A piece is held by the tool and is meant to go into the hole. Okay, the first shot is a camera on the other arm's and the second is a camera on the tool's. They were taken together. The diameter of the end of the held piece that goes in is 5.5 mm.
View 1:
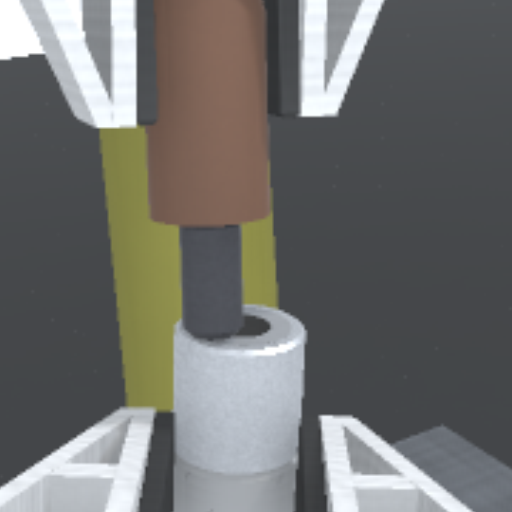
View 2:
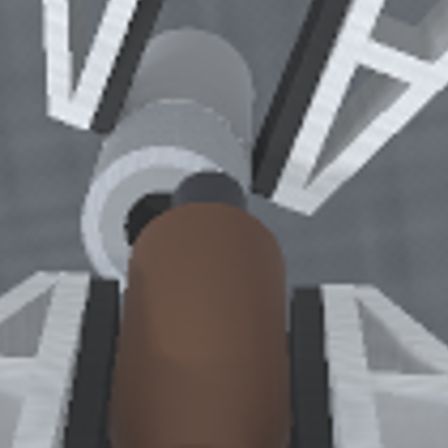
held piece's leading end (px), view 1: (213, 334)
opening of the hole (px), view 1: (240, 325)
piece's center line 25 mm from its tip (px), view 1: (204, 56)
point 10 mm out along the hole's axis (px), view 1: (243, 223)
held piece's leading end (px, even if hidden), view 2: (210, 199)
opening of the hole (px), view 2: (163, 228)
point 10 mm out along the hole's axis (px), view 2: (154, 279)
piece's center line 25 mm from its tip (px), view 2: (201, 388)
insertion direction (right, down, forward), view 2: [0.02, -0.20, 0.98]
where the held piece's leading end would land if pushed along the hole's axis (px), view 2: (210, 197)
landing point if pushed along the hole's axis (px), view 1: (213, 339)
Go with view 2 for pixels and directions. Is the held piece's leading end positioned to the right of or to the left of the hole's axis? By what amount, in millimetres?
right, 3 mm
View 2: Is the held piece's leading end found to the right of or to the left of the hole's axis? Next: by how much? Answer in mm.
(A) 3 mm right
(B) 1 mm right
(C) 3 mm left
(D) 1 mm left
A
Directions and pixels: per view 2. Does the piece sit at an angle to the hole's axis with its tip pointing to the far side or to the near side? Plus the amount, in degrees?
near side, 7°
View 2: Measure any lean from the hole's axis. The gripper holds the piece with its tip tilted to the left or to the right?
The tip is tilted to the left.
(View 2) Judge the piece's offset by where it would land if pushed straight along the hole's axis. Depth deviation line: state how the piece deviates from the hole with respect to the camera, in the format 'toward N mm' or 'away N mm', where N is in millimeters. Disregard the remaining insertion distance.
toward 3 mm
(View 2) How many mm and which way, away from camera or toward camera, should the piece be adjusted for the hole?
3 mm away from the camera.
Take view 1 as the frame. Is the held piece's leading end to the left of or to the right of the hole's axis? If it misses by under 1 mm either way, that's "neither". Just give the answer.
left
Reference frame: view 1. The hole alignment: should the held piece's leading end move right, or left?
right
